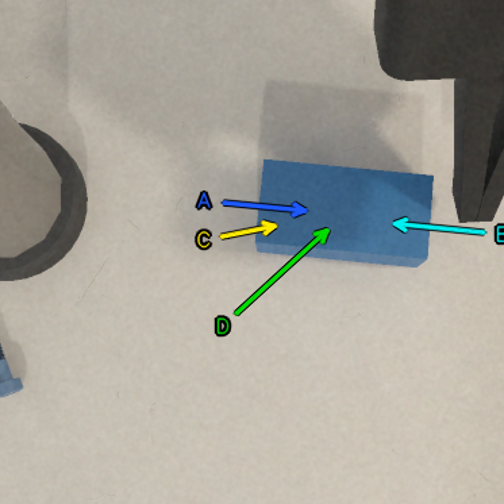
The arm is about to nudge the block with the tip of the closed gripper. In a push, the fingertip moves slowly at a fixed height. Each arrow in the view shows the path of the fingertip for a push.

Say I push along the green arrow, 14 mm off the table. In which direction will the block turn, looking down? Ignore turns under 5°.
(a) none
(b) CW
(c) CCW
b
